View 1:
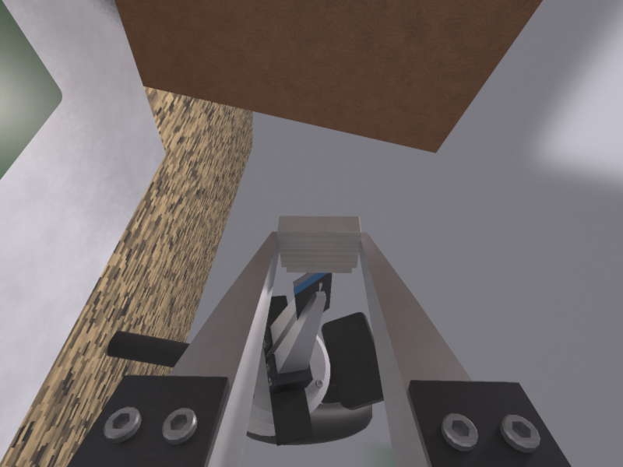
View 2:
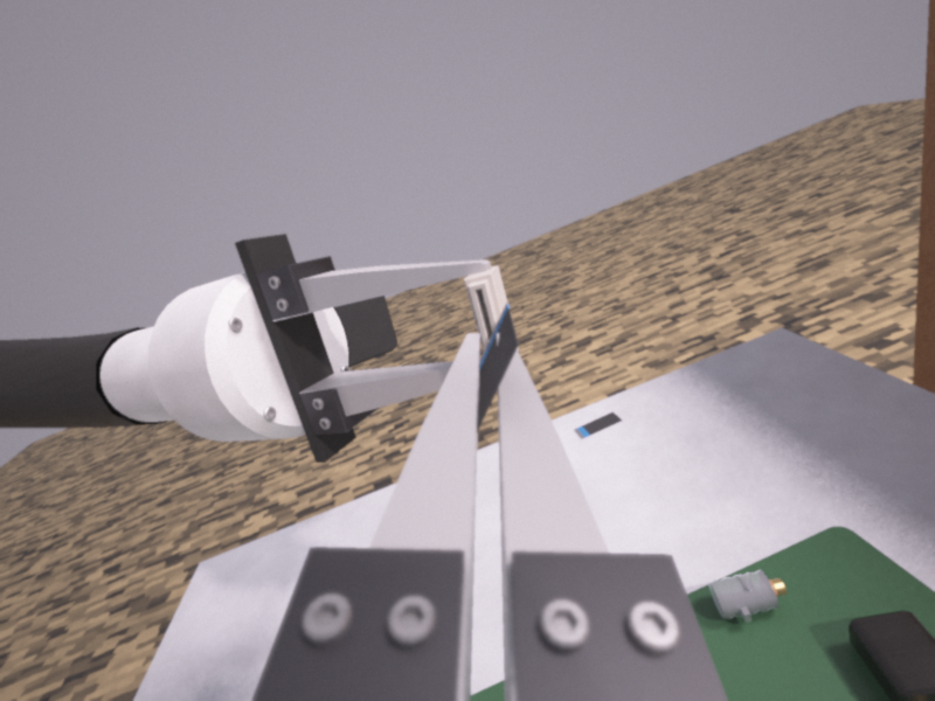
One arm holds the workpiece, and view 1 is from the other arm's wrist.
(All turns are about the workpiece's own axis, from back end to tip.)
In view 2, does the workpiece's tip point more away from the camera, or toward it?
Away

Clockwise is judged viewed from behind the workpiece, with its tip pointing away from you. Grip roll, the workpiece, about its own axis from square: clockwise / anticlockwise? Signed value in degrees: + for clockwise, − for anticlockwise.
24

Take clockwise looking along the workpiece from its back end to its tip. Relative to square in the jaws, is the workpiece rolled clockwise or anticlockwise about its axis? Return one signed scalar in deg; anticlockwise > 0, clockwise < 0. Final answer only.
-24
